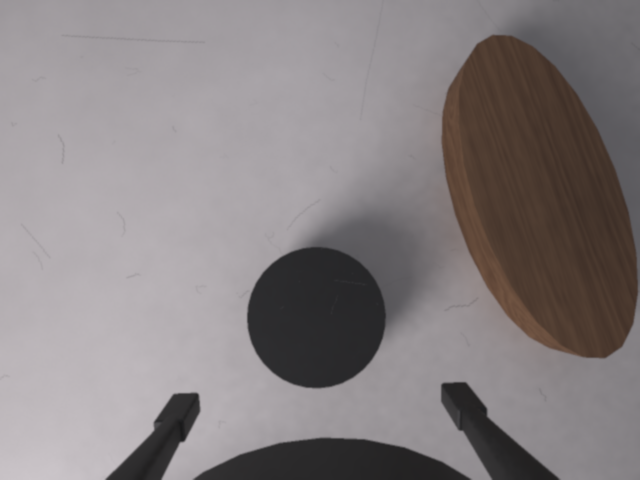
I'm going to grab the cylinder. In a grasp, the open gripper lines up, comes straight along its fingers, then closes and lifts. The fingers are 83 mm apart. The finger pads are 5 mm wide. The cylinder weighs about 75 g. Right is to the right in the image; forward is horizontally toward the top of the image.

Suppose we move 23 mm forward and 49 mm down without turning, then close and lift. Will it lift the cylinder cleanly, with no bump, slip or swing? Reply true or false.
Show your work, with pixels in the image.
Open fingertips: (233, 321) and (403, 314)
Their height above the table: 19 mm
Way in: clear.
The fingers overlap it by 7 mm from their tips.
Width at the pads: 65 mm
Once gripped, the pads press on it head-on.
Weight: about 75 g
Center of mass: (316, 313)
The pads can hold that.
Answer: true

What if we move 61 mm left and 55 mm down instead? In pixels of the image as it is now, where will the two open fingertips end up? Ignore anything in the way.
(111, 366) and (279, 360)
